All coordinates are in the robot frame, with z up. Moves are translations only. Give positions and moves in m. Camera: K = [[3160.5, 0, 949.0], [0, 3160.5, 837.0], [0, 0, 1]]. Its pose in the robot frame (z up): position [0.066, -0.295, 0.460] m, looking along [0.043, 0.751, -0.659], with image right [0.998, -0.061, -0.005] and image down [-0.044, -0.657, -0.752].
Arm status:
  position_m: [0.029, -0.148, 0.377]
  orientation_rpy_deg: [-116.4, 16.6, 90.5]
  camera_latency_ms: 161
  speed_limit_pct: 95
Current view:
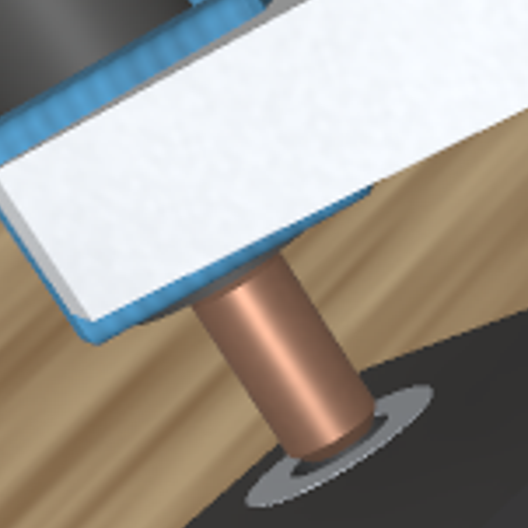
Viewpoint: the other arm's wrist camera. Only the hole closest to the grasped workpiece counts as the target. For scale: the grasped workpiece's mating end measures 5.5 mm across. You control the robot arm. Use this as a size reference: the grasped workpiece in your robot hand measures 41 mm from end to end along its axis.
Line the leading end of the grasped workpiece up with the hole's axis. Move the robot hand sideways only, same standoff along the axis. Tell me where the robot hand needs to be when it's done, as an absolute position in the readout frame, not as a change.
[0.029, -0.148, 0.377]
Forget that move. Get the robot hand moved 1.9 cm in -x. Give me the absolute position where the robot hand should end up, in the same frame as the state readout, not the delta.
[0.010, -0.148, 0.377]
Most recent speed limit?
95%
